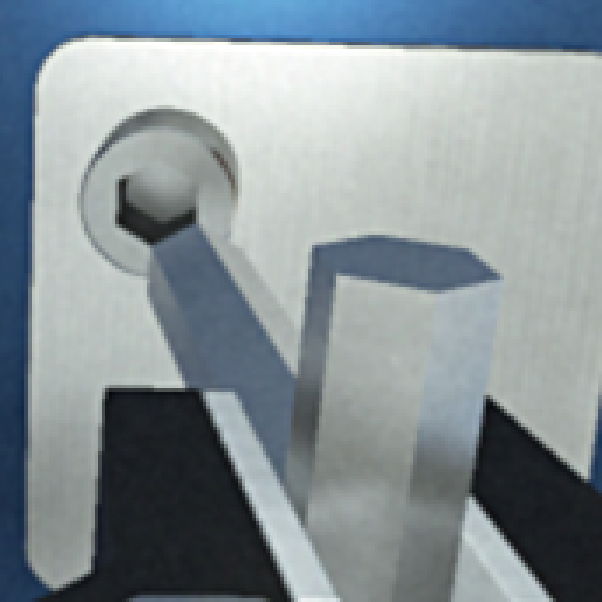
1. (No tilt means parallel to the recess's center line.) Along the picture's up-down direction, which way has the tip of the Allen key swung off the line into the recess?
Upward

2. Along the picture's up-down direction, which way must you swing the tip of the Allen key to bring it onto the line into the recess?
Downward

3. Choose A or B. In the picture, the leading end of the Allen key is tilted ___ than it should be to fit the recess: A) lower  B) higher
B

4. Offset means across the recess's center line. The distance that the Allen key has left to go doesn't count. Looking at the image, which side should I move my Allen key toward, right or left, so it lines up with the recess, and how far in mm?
Left, 4.8 mm

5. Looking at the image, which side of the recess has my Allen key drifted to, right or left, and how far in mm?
Right, 4.8 mm

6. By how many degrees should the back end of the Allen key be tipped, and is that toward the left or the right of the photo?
13°, toward the left.

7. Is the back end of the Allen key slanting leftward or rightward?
It slants rightward.
